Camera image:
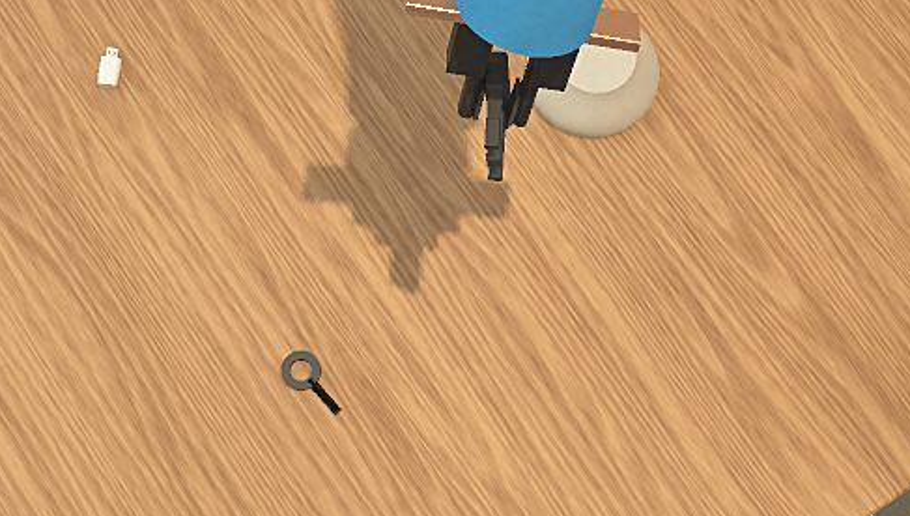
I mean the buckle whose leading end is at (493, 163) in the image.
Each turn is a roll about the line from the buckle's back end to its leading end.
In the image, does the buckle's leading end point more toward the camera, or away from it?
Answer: toward
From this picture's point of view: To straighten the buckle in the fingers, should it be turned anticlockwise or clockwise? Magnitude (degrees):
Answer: clockwise, 15°
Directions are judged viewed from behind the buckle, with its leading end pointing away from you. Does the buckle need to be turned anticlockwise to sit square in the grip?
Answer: yes
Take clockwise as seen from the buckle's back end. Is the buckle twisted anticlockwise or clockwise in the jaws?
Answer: clockwise
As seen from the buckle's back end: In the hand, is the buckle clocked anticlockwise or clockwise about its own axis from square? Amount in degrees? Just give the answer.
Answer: clockwise, 15°
